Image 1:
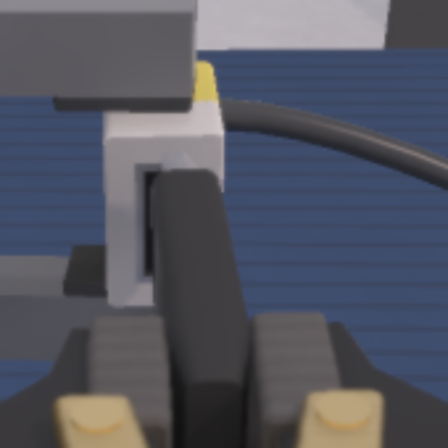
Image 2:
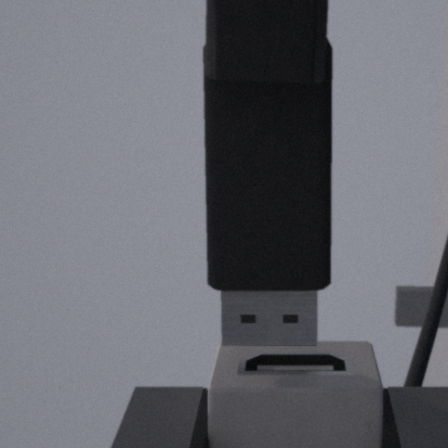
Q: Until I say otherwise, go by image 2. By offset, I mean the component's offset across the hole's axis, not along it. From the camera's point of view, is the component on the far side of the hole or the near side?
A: The far side
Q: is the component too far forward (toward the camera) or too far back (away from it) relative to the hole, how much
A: too far back, 2.1 mm
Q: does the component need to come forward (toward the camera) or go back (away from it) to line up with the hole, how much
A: forward, 2.1 mm
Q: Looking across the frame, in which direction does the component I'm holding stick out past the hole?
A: To the left.
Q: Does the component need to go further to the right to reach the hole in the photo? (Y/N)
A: Y
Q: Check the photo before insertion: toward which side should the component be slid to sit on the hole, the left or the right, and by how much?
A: The right, 3.8 mm
